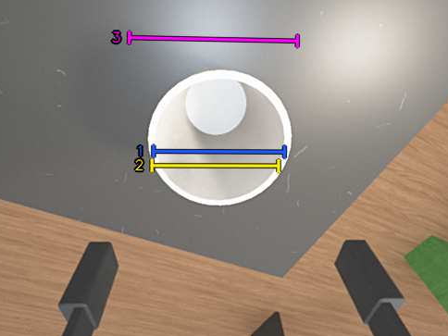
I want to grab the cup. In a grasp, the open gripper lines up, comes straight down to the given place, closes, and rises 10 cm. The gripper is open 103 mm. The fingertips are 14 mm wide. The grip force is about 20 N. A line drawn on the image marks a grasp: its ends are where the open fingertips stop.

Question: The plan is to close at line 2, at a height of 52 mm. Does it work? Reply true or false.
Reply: false
